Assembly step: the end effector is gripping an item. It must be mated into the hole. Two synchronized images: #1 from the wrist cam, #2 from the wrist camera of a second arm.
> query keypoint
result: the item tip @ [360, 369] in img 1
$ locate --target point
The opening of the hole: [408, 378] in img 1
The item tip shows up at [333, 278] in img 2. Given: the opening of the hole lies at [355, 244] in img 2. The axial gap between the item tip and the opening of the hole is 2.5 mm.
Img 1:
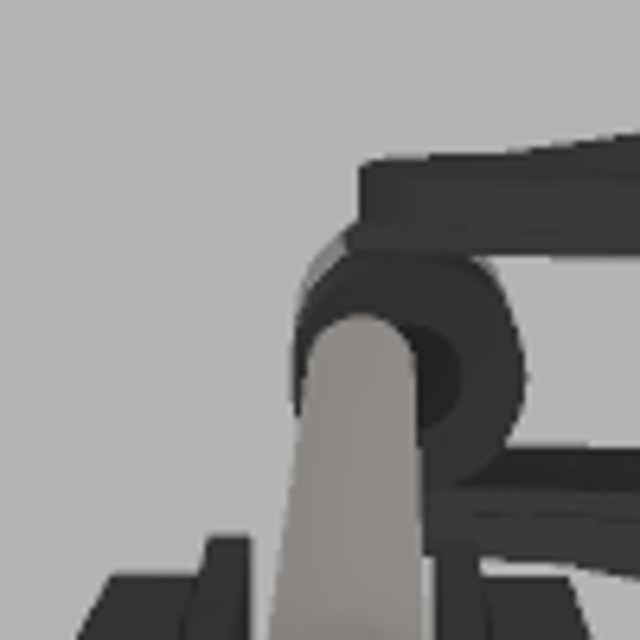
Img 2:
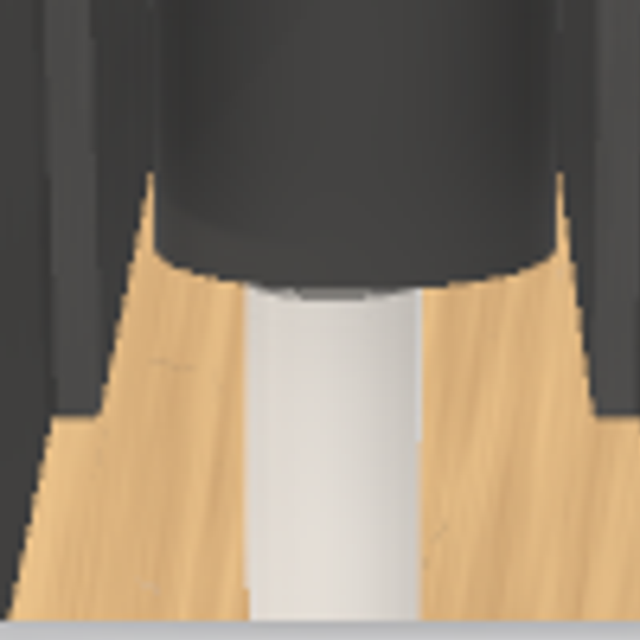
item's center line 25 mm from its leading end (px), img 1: [357, 429]
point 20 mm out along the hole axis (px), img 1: [413, 426]
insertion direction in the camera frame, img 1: [-0.02, -0.27, 0.96]
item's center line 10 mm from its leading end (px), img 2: [334, 482]
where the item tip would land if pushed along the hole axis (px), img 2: [333, 227]
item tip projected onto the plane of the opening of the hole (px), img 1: [360, 364]
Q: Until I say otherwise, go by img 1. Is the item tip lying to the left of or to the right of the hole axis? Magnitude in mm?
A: 4 mm left
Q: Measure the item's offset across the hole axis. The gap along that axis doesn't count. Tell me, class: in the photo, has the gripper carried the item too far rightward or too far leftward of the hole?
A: It has carried it too far leftward.
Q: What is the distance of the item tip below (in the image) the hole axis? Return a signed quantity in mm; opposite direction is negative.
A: -1
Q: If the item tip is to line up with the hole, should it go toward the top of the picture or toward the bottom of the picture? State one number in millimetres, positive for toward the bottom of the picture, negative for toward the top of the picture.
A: 1
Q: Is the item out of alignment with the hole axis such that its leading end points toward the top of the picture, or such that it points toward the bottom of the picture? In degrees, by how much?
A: 0 deg
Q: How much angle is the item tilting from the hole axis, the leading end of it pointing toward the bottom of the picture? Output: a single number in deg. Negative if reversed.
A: 0
